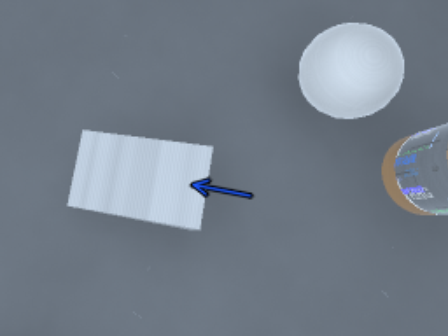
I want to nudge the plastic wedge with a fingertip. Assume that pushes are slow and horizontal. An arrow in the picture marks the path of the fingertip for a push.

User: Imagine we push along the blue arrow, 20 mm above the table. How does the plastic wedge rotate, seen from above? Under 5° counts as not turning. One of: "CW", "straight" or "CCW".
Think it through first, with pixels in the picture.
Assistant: The push goes from (250, 195) to (193, 184).
In the picture, it goes mostly left.
The center of mass is at (154, 181).
The push's line passes through the center of mass.
Pushing left, through the center of mass, slides it with almost no turn.
Answer: straight
